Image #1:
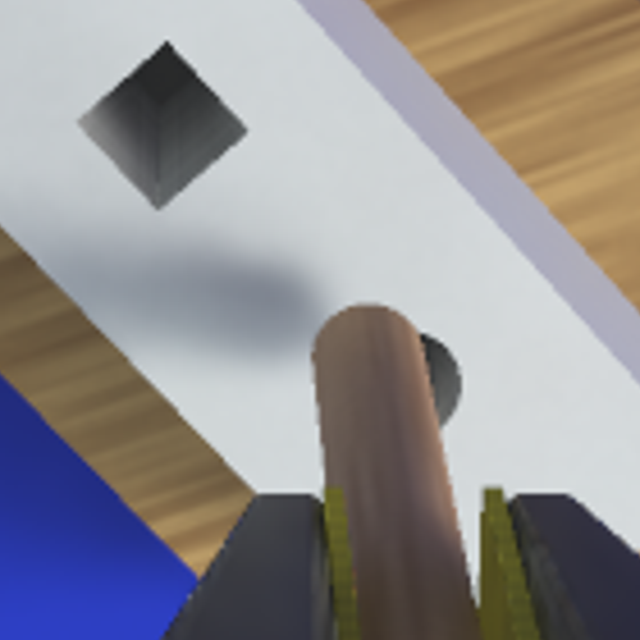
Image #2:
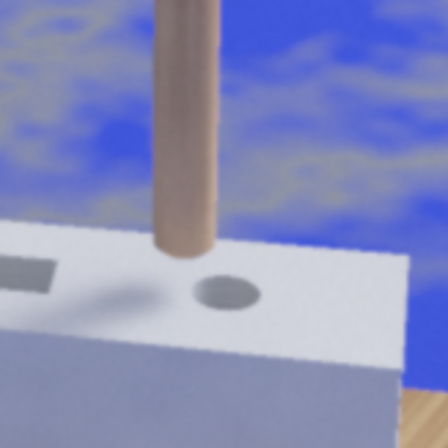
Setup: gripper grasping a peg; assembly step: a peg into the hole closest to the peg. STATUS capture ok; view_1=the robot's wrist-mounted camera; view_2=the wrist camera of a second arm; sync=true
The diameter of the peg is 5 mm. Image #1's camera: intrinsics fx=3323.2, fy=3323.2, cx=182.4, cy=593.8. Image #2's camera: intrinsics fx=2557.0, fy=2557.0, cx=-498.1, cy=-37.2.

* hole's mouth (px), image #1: (402, 386)
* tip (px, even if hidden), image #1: (366, 352)
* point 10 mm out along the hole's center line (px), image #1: (416, 463)
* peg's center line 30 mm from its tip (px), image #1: (408, 618)
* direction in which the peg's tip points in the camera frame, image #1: [0.00, -0.39, 0.92]
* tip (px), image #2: (183, 248)
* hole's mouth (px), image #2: (225, 292)
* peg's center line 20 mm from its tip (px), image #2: (186, 25)
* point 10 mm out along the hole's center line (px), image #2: (227, 184)
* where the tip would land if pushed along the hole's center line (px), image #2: (183, 285)
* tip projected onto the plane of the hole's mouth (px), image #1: (362, 327)
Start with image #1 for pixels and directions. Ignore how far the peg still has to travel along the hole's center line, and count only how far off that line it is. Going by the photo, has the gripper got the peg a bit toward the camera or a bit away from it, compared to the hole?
A bit toward the camera, 3 mm.
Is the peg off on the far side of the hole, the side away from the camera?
No
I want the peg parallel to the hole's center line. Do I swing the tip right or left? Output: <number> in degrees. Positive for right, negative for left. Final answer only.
0.0
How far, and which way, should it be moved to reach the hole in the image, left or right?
1 mm right
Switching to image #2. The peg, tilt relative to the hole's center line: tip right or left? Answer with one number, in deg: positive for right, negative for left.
0.0
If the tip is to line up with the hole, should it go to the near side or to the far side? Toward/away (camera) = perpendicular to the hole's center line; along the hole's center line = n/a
near side
